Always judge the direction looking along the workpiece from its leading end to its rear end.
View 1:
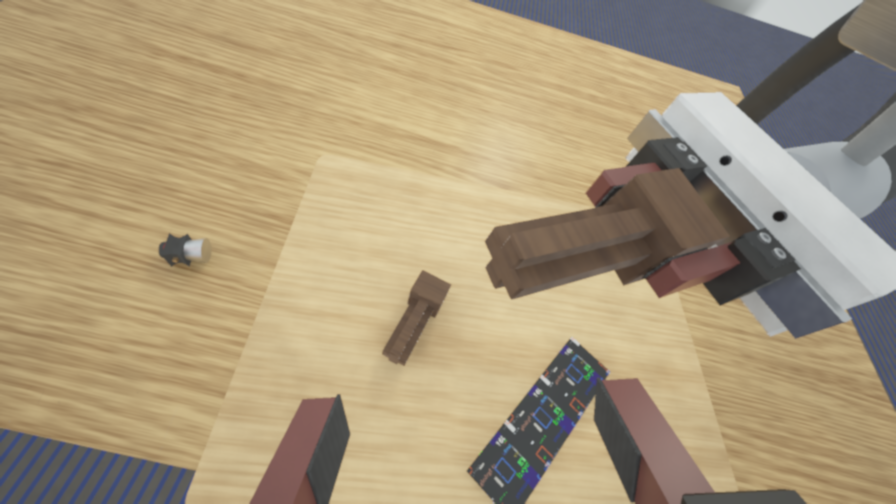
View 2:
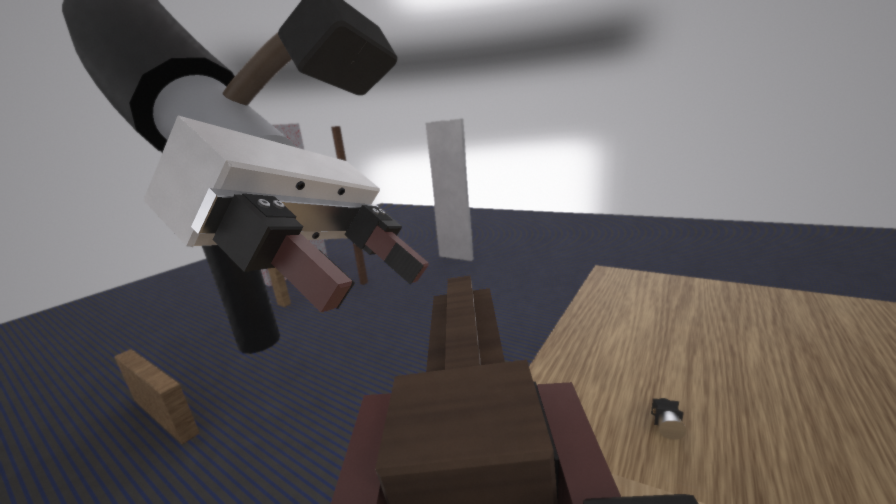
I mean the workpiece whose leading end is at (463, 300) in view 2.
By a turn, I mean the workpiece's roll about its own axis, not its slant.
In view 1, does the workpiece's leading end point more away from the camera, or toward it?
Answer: toward

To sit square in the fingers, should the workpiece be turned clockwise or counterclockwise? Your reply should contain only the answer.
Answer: counterclockwise
